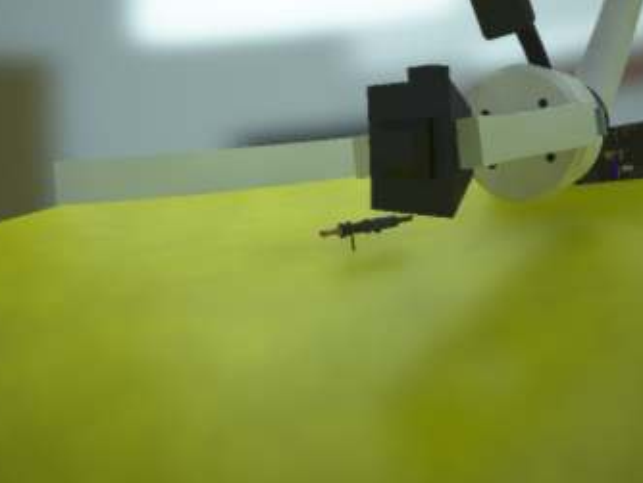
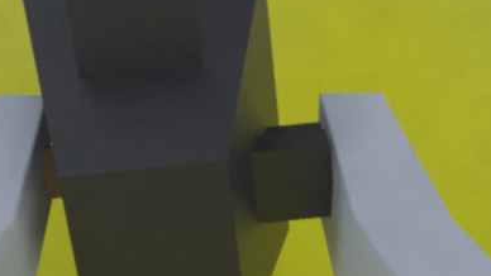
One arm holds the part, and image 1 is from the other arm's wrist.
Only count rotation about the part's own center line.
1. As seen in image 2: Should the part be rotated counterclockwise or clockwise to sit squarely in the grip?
Clockwise
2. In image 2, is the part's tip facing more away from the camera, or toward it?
Away
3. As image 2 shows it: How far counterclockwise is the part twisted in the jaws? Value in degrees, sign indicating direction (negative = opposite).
6
